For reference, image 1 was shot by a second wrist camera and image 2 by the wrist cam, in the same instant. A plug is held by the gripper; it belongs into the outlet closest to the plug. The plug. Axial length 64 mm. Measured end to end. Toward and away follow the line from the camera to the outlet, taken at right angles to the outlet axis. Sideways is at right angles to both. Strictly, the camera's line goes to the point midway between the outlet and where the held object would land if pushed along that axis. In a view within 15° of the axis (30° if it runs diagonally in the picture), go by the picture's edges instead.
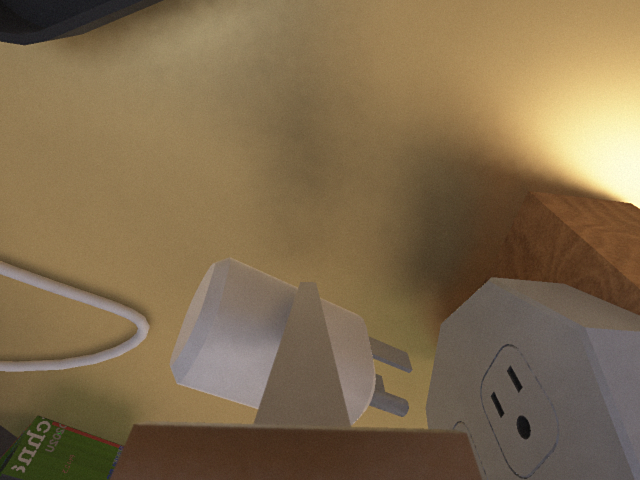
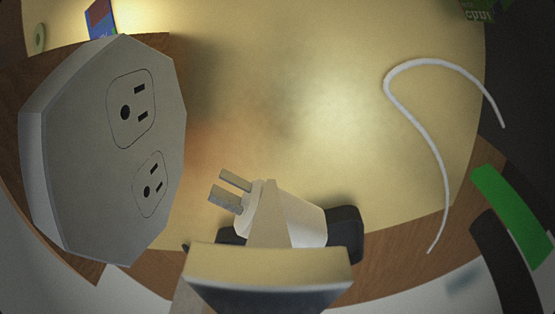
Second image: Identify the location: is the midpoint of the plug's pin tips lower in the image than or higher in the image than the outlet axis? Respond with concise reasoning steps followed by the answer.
Tip at [212, 187], outlet at [152, 184]
Gap along the axis ≈ 32.9 mm
Pushed straight in, it lands at [155, 176]
Its miss has a component of 8.3 px up in the image
Scale that way ≈ 1.91 px/mm
Offset = 8.3 / 1.91 = 4.3 mm
Answer: Higher

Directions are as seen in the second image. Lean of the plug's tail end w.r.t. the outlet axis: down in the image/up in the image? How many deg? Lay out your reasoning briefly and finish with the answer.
Tip at [212, 187]
50 mm back along its center line: [297, 226]
If it were straight, that would be at [314, 201]
The difference has a component of 28.2 px down in the image
At about 1.9 px/mm, that's 28.2 / 1.9 = 14.8 mm
Its tail end leans asin(14.8 / 50) = 17° that way, so its tip points up in the image
Answer: Down, 17°

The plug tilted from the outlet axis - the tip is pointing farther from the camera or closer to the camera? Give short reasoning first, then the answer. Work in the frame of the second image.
If it were straight, the plug would be seen about 75° from end-on
It's seen about 93° from end-on
Its tail end leans 93 - 75 = 18° farther from the camera, so its tip points closer to the camera
Answer: Closer

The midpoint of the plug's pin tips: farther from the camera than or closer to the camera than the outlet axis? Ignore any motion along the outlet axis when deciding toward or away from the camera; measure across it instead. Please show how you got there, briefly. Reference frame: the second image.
The second image: tip at [212, 187], outlet at [152, 184]
The first image: tip at [399, 389], outlet at [513, 407]
Let g be the gap along the axis, d the offset away from the second image's camera, and s the offset downward in the second image
s ≈ -4.4 mm
In the second image it looks 29.1 mm out along the axis: 0.85 g + 0.53 d + 0.01 s = 29.1
In the first image it looks -3.2 mm across the axis (down is positive): -0.98 d + 0.2 s = -3.2
Solving: g = 32.8 mm, d = 2.4 mm
Answer: Farther

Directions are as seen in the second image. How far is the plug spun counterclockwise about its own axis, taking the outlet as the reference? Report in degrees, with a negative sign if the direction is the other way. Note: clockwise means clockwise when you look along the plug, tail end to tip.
0
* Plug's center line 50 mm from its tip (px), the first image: [245, 330]
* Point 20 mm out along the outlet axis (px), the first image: [448, 404]
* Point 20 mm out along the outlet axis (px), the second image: [185, 191]
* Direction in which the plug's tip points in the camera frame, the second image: [-0.84, -0.47, -0.26]
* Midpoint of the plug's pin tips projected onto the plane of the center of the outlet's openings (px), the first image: [504, 395]
